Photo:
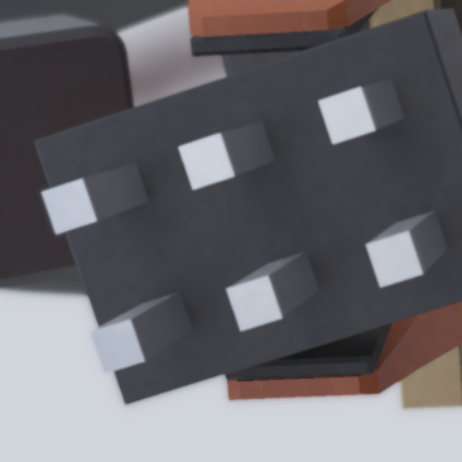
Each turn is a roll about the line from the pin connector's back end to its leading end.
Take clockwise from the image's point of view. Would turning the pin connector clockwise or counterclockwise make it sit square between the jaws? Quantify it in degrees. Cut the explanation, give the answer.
15.2° clockwise
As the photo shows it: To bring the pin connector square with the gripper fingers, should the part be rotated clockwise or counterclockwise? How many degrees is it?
15.2° clockwise
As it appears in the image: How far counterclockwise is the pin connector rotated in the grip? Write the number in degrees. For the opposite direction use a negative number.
15.2
